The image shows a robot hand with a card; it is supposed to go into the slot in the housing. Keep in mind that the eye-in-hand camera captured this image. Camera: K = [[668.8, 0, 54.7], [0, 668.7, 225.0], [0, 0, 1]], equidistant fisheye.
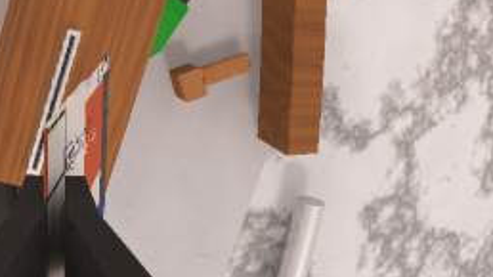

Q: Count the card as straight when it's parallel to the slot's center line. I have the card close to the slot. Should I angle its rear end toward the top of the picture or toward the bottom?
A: Top

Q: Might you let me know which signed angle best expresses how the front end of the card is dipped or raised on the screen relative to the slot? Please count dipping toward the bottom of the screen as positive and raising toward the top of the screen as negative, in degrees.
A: -2°

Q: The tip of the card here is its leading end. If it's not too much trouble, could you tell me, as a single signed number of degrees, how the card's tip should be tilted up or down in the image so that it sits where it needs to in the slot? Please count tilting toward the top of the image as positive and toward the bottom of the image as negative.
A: -2°

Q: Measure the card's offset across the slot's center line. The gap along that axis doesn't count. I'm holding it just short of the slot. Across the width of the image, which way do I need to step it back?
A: To the left.

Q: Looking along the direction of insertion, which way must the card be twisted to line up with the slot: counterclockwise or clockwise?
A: clockwise

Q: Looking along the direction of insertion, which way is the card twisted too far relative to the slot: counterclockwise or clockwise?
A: counterclockwise

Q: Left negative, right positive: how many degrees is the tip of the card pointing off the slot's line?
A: 22°
